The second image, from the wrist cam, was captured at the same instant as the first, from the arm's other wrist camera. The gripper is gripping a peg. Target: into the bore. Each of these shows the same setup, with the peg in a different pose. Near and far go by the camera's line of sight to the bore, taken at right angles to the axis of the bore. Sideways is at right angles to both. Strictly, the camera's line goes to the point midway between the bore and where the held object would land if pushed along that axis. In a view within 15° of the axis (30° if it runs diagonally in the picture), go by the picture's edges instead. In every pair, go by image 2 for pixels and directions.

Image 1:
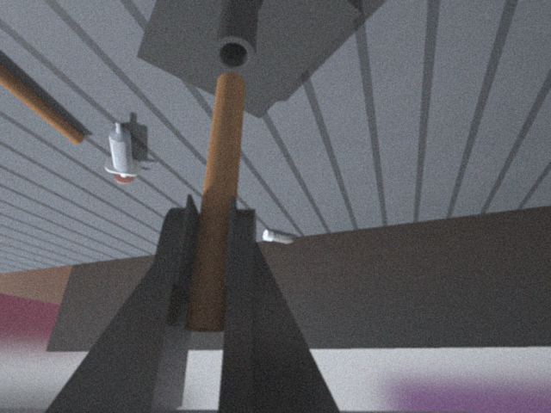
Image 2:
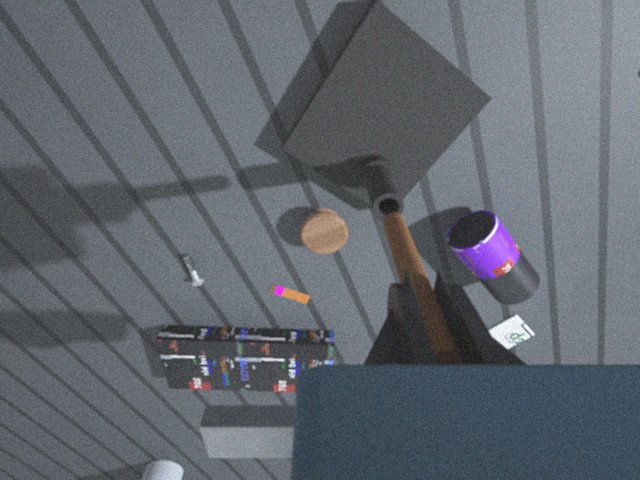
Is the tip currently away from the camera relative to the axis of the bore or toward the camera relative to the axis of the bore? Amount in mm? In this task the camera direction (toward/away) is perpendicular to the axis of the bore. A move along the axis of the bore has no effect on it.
0.0 mm
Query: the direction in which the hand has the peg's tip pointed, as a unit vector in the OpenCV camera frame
[0.00, -0.53, 0.85]

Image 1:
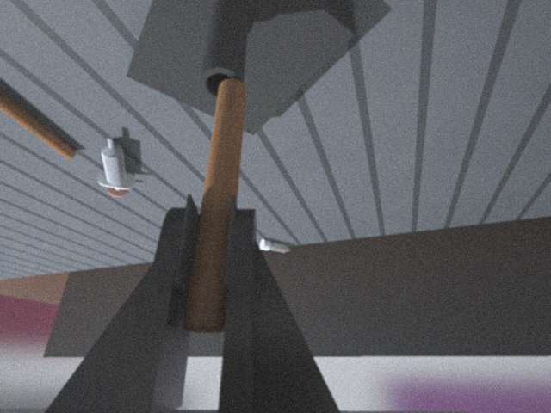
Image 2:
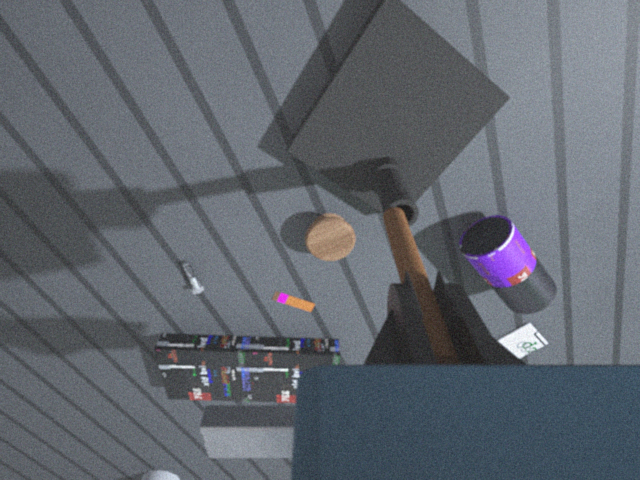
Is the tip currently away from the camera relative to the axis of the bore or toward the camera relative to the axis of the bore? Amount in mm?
toward, 1.7 mm
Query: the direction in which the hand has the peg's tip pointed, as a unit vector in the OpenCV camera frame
[0.00, -0.57, 0.82]
